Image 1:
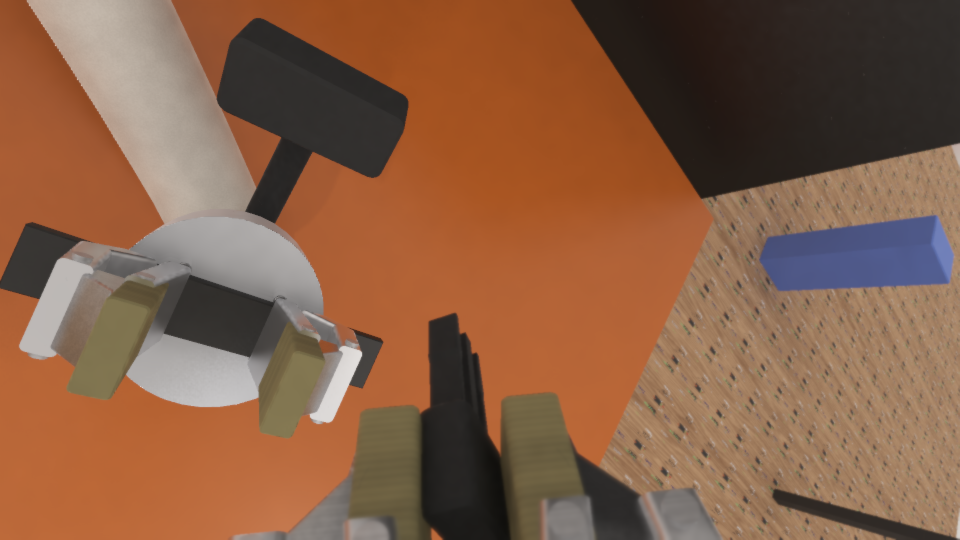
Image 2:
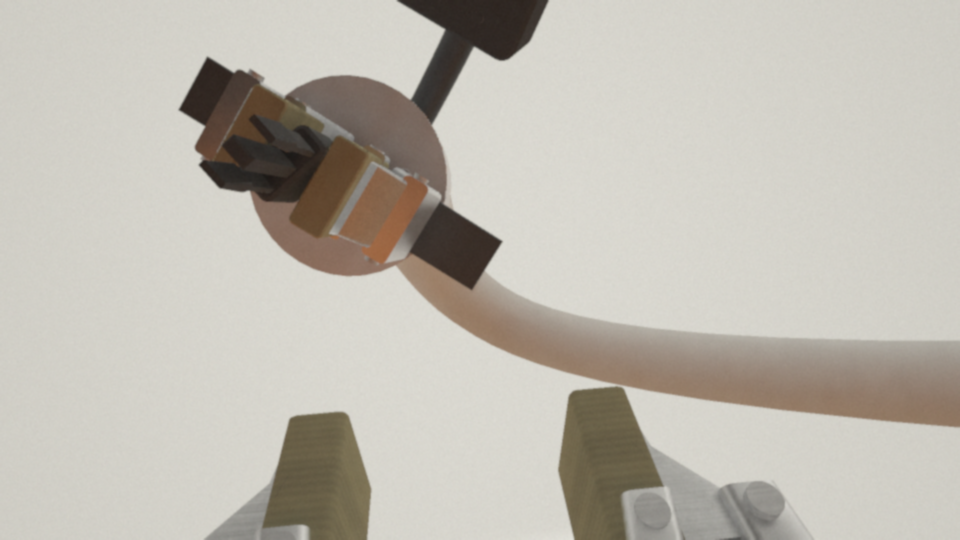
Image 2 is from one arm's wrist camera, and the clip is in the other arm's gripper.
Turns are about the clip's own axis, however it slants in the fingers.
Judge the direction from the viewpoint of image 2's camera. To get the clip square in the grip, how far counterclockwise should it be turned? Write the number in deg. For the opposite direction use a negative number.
18
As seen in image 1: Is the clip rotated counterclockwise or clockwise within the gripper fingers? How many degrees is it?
18° counterclockwise
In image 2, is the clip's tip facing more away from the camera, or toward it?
toward
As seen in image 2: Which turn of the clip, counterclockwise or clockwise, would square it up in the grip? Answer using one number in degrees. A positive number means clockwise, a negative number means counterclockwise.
-18
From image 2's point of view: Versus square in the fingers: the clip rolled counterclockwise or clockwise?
clockwise
